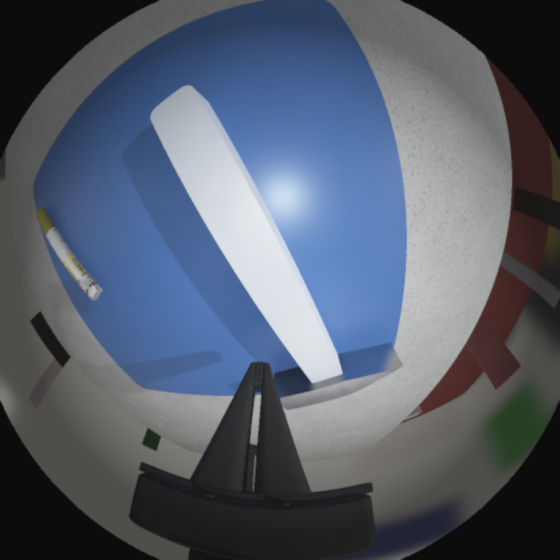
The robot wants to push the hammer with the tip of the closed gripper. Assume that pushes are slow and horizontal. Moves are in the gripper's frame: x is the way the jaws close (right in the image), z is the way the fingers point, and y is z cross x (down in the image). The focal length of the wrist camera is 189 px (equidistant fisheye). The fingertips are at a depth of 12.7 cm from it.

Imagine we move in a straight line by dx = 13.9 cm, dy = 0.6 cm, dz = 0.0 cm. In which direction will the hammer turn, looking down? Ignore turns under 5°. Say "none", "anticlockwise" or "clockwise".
none
